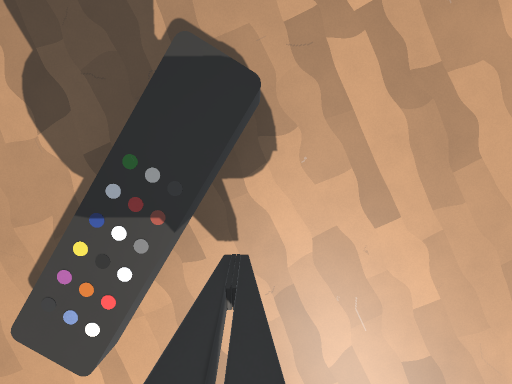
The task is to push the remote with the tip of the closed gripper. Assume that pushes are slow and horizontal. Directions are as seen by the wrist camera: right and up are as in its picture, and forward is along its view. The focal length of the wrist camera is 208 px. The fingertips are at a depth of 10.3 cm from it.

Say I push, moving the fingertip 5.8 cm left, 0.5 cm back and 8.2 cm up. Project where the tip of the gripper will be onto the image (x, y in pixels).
(114, 94)

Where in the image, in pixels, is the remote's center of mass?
(142, 209)

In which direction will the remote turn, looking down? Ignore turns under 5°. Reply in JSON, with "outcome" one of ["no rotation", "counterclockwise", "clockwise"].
{"outcome": "counterclockwise"}

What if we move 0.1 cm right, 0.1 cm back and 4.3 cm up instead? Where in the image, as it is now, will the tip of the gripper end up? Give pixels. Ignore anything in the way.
(238, 177)

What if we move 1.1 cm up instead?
(236, 241)
